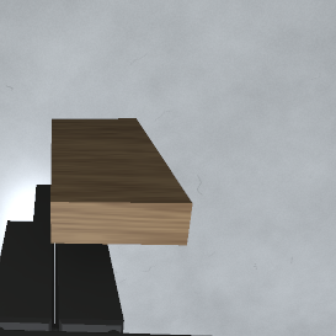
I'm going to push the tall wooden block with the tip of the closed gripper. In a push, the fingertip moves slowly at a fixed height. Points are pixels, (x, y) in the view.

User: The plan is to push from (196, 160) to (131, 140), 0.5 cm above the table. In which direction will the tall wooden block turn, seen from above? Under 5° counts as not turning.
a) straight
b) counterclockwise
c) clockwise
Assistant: a
